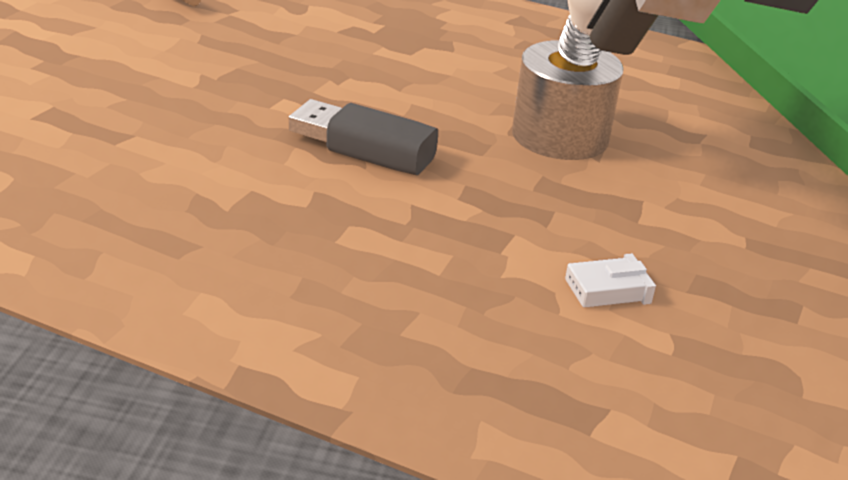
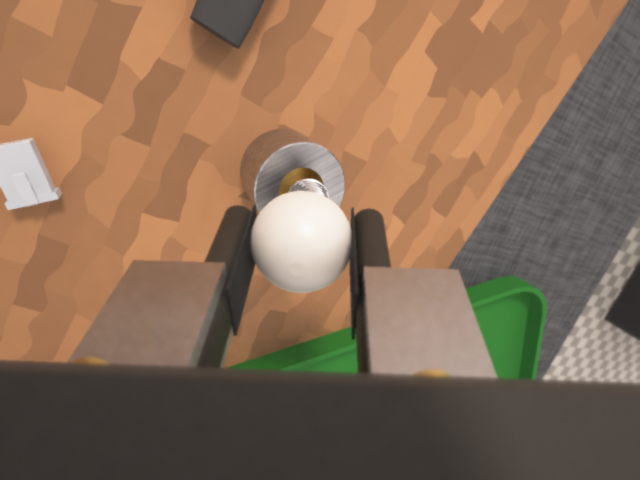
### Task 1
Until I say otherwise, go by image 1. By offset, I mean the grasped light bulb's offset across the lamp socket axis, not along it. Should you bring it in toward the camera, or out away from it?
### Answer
In toward the camera
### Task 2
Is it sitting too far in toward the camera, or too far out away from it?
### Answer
Too far out away from it
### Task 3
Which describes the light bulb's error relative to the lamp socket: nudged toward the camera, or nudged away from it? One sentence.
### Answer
It's nudged away from the camera.
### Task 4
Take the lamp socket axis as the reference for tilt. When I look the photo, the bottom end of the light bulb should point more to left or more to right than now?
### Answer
right
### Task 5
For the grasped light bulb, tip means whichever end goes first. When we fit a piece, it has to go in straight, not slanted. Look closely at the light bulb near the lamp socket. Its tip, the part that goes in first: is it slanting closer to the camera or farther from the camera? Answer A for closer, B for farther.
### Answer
B
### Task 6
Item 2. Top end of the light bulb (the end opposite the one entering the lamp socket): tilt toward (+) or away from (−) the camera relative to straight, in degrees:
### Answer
20°
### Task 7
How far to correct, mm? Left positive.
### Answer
0.9 mm
